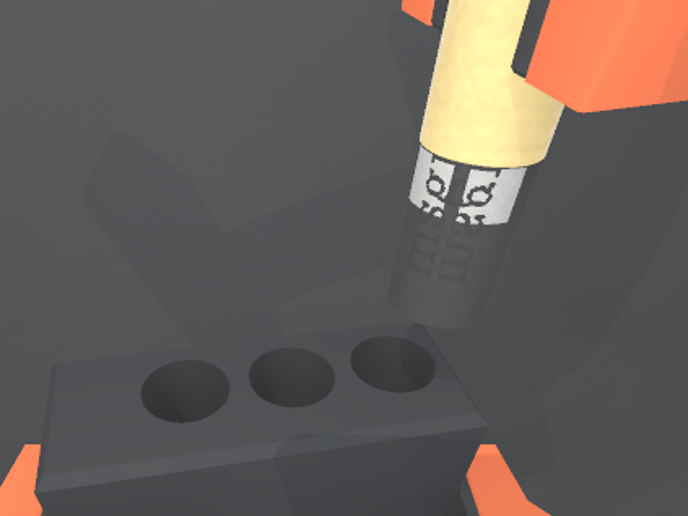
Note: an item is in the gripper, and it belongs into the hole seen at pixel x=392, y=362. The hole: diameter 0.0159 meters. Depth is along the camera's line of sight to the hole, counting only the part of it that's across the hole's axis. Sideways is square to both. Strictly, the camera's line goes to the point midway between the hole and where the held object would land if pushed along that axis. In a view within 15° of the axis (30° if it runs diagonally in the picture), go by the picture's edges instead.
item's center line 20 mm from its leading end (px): (476, 161)
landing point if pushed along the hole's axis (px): (406, 401)
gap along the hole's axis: 2.11 cm
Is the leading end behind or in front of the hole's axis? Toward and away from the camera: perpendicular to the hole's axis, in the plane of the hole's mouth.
in front
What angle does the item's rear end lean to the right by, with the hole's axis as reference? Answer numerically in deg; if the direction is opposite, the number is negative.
0
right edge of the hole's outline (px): (435, 372)
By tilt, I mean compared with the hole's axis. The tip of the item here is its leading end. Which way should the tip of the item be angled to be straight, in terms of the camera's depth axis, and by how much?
Away from the camera, 3°
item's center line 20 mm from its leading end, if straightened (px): (474, 164)
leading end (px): (434, 302)
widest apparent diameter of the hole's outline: 86 px
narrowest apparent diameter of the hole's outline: 55 px
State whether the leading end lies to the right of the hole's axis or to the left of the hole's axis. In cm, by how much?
0.41 cm right
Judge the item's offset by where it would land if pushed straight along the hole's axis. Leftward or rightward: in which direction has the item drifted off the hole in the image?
Rightward
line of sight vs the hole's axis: 49°
